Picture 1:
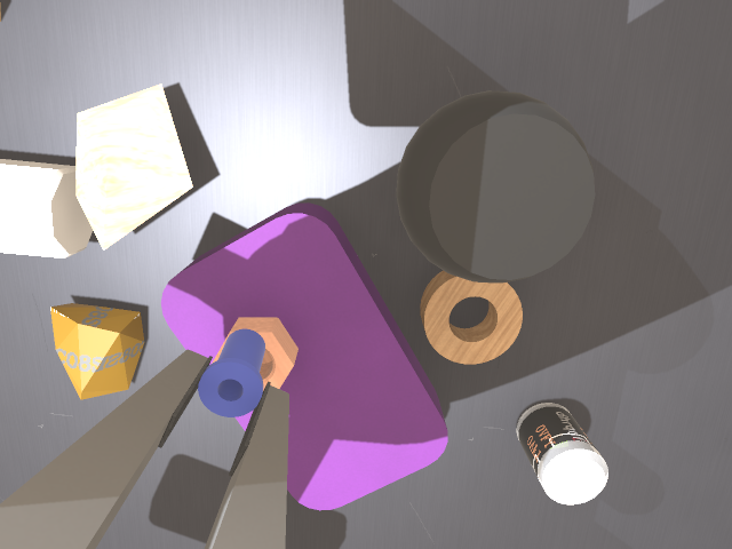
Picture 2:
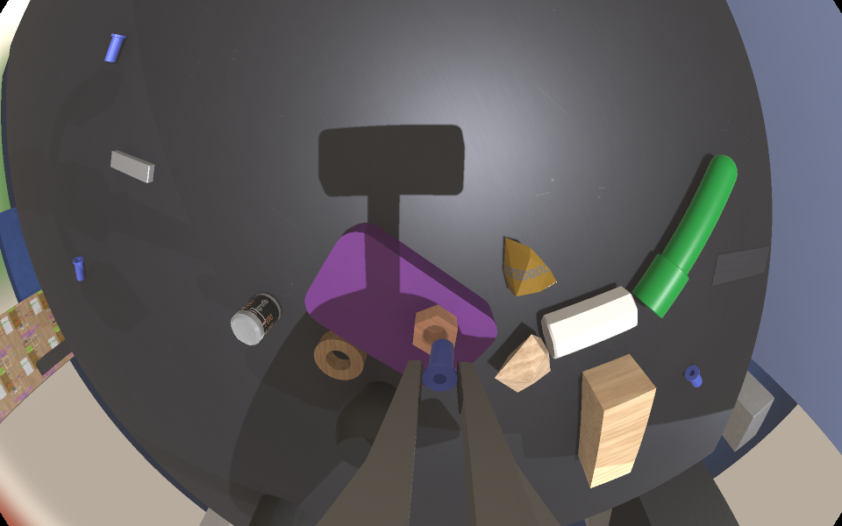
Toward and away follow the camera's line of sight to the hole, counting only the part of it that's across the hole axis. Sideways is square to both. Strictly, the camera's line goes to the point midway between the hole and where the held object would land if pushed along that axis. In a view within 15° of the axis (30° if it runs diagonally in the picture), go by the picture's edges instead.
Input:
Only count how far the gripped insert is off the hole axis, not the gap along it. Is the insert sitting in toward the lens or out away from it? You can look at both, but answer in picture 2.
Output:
out
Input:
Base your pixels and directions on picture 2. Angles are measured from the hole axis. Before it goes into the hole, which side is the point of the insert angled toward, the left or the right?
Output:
It's angled toward the right.
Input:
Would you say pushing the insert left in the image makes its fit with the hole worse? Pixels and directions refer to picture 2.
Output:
No
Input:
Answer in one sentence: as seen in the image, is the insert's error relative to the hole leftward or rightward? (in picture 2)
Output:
Its error is rightward.
